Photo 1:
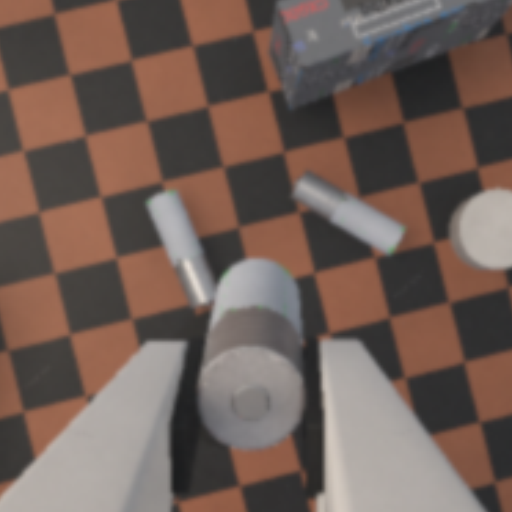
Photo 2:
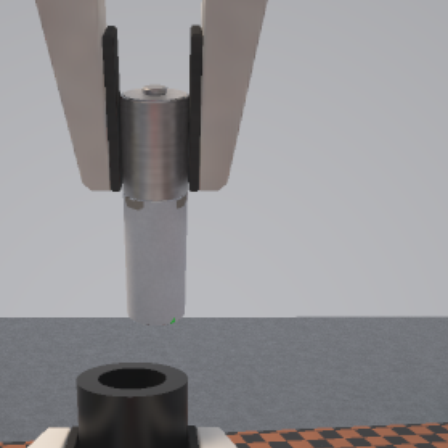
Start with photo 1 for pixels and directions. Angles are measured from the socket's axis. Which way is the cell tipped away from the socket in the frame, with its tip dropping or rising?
rising
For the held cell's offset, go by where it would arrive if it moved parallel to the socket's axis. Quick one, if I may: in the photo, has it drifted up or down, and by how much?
Up, 14.3 mm
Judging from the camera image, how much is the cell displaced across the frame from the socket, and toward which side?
5.2 mm toward the right
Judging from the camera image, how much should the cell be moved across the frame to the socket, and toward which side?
5.2 mm toward the left
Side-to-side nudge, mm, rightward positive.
-5.2 mm
